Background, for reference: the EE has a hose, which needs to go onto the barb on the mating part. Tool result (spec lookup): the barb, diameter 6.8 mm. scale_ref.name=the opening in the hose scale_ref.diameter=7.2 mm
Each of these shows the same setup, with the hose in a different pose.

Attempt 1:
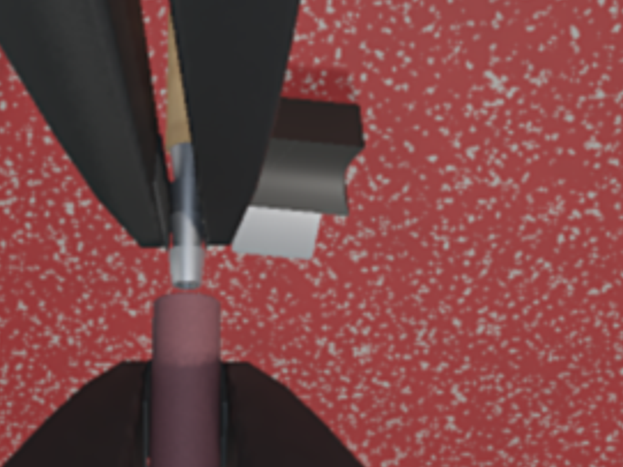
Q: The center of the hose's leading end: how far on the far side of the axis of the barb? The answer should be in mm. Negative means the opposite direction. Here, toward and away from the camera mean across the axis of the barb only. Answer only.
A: 0.0
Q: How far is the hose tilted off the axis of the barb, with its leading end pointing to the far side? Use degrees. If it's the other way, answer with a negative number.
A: 0
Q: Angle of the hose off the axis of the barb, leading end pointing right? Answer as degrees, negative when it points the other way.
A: 0
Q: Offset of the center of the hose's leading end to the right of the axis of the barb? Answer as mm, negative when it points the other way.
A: 0.0
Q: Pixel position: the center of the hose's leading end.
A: [186, 302]
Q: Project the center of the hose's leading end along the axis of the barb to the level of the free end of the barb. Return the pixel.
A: [186, 285]
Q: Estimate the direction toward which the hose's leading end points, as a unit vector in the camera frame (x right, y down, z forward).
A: [0.02, -0.95, 0.32]

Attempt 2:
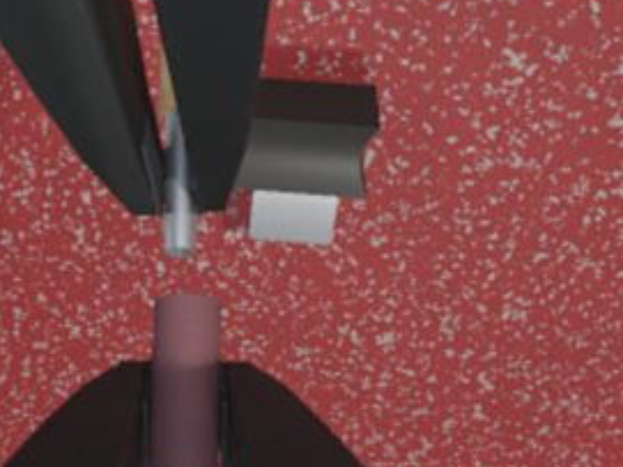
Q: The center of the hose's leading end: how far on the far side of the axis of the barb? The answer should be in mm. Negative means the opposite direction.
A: 4.3
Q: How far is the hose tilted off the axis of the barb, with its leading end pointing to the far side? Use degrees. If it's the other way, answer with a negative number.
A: -1
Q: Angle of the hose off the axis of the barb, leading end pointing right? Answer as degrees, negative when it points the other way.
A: 1
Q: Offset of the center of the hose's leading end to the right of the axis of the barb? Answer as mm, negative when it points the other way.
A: 1.5
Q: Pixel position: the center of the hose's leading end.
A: [187, 302]
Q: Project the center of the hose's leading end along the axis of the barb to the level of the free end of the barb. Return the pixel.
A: [188, 261]
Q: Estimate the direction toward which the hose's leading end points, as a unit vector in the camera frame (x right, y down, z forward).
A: [0.03, -0.95, 0.30]

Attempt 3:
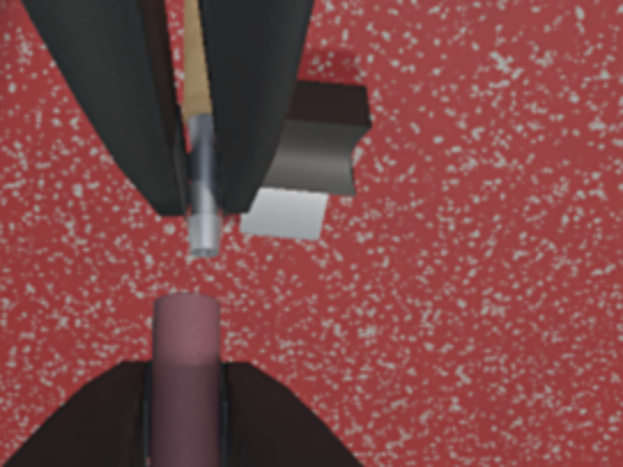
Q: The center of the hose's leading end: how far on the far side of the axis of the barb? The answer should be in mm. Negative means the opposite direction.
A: -1.8
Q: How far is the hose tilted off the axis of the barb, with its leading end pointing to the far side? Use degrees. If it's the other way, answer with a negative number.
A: 0
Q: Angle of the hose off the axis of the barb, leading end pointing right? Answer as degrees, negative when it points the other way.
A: 0
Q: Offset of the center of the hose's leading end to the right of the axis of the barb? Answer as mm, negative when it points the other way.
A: -3.3
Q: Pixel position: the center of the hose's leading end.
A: [186, 302]
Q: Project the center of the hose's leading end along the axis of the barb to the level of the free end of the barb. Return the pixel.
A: [187, 249]
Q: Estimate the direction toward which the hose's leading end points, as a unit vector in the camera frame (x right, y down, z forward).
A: [0.02, -0.95, 0.32]

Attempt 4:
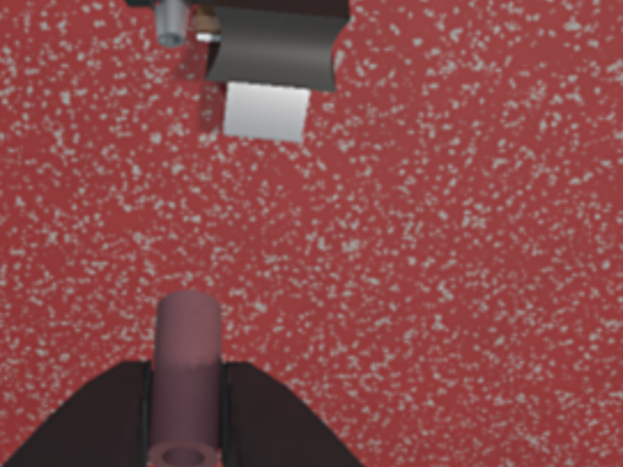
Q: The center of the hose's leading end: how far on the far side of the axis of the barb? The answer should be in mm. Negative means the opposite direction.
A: 8.3
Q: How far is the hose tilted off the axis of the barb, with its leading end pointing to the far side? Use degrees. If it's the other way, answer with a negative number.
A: 18
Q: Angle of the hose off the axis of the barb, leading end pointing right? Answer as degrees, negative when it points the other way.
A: 2
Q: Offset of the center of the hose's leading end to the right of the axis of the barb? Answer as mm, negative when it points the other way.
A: 4.1
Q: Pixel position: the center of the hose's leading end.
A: [189, 308]
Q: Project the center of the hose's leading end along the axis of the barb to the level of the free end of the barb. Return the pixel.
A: [191, 63]
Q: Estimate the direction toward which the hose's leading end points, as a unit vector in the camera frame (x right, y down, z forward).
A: [0.04, -0.80, 0.59]

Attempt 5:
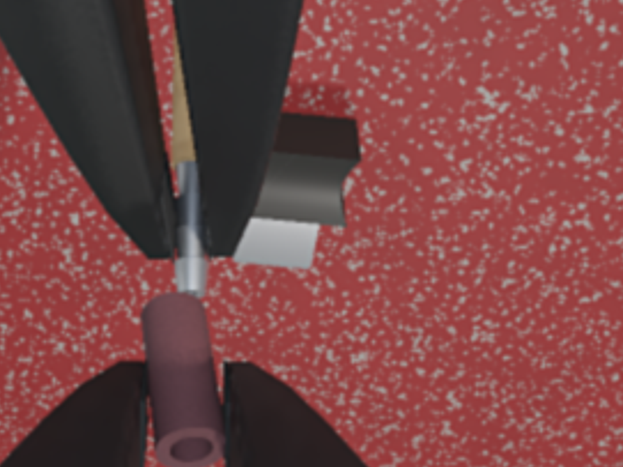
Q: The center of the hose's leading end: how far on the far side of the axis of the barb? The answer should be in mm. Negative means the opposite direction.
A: -4.5
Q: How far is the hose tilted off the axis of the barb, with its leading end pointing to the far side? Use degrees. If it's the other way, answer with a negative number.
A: 24
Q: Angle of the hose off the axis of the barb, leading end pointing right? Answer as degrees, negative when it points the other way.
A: -7
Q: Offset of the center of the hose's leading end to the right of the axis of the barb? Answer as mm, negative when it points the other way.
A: -3.4
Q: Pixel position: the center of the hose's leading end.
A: [172, 313]
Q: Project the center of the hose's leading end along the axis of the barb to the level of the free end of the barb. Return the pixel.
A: [173, 286]
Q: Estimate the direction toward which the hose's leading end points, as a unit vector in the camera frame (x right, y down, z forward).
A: [-0.10, -0.72, 0.68]

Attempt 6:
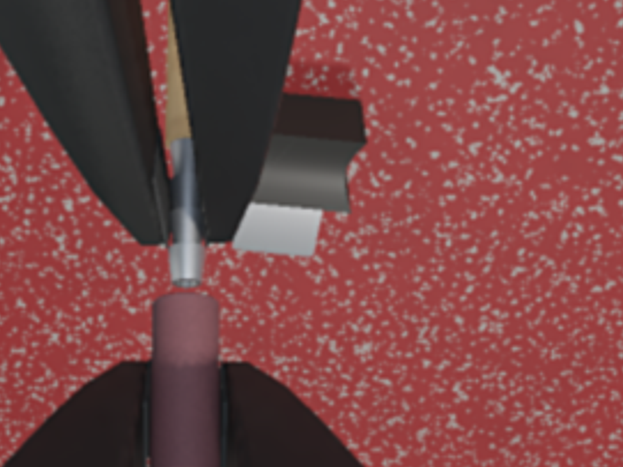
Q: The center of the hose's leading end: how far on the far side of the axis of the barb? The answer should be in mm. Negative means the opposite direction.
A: 3.4
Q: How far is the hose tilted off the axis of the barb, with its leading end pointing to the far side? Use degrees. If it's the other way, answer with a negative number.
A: 1
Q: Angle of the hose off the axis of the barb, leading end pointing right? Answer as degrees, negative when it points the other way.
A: 0
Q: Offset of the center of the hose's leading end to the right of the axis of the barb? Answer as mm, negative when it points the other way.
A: -0.1
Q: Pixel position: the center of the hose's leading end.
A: [185, 302]
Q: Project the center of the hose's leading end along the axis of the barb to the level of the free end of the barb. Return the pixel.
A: [186, 289]
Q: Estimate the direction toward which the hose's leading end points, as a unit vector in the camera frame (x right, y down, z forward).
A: [0.01, -0.95, 0.32]

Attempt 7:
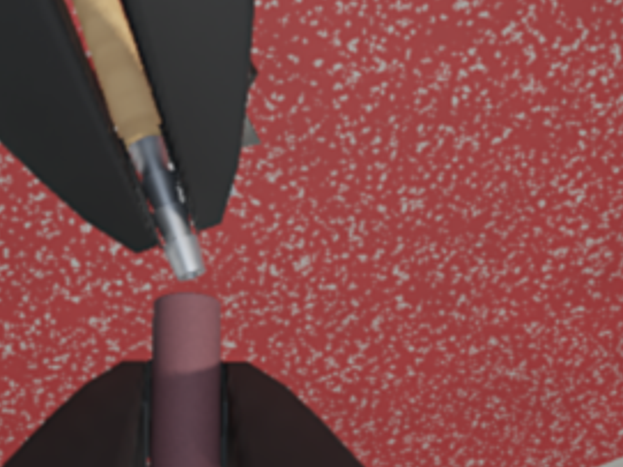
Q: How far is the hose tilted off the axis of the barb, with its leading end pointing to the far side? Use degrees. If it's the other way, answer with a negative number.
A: 6
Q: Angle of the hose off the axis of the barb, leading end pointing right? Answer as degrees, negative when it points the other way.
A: 19
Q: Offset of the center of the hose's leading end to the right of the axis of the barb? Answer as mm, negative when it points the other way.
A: -2.5
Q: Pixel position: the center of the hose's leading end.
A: [186, 302]
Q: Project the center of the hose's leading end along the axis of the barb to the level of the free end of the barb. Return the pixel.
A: [178, 279]
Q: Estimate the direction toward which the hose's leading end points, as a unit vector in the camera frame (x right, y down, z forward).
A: [0.02, -0.95, 0.32]

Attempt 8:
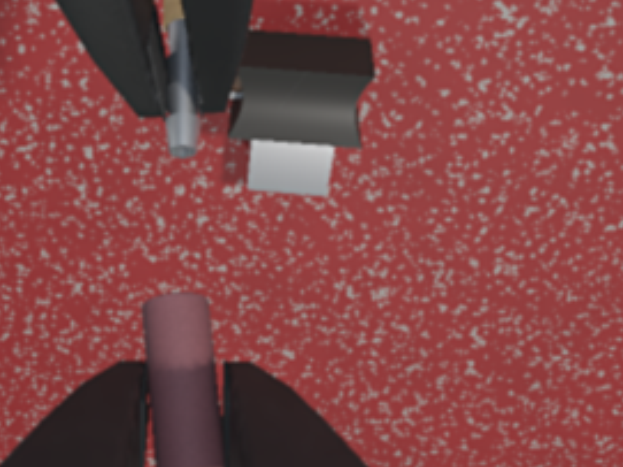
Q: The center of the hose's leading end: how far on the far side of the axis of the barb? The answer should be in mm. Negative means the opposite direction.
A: 1.0
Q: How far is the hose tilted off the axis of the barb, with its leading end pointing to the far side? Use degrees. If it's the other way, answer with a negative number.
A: 0
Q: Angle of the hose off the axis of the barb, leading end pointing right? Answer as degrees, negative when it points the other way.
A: -6
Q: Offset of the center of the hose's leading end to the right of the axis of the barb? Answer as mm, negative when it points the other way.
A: -1.1
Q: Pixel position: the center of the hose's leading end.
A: [174, 303]
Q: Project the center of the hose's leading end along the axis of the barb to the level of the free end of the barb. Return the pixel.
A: [177, 154]
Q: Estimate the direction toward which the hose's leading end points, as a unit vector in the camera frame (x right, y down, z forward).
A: [-0.09, -0.94, 0.32]
